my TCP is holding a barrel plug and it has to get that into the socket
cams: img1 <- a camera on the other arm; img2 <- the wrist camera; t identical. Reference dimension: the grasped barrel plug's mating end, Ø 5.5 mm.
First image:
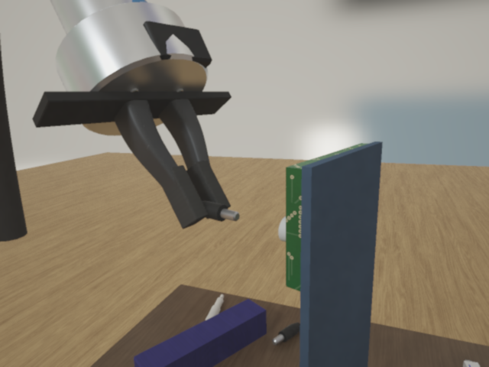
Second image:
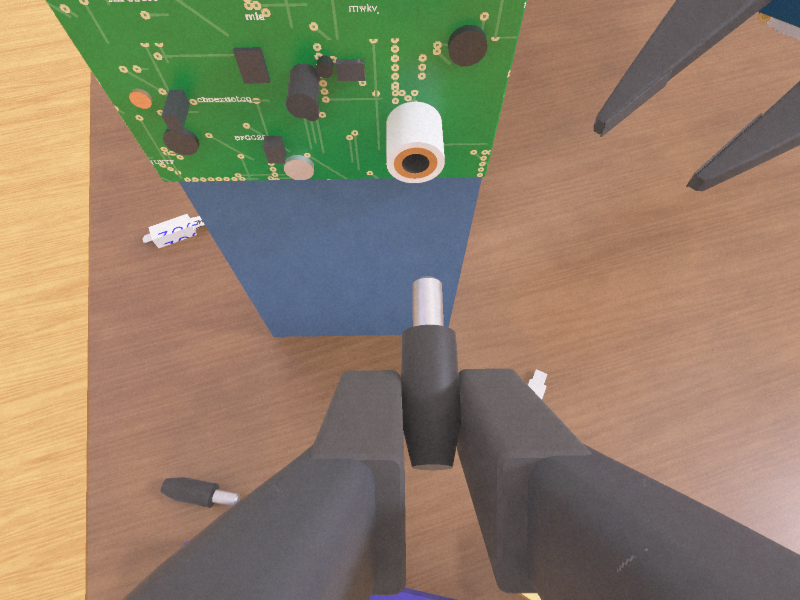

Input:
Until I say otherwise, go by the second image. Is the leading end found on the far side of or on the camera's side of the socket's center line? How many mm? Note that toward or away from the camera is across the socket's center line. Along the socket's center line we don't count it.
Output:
camera's side, 1 mm
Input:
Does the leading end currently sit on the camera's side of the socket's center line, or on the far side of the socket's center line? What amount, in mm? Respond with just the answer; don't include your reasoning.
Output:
camera's side, 1 mm
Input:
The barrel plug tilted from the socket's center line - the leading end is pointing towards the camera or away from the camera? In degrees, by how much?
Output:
0 degrees
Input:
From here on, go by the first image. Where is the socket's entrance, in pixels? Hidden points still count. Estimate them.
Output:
(285, 228)
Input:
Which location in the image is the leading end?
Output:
(237, 216)
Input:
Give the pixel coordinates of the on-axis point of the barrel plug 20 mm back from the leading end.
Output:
(211, 210)
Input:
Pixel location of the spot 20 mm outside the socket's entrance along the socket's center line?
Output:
(253, 221)
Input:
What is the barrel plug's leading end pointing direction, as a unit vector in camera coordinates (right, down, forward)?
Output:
[0.77, 0.13, -0.62]
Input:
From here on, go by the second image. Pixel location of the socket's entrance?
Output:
(415, 163)
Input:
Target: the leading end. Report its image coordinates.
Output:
(426, 281)
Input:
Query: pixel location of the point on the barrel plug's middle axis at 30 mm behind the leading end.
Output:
(431, 447)
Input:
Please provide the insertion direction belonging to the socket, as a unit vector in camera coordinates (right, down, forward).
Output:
[-0.01, -0.88, 0.47]
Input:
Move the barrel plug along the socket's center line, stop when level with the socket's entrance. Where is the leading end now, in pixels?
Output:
(420, 161)
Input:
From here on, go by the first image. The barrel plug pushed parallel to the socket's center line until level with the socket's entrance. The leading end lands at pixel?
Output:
(284, 227)
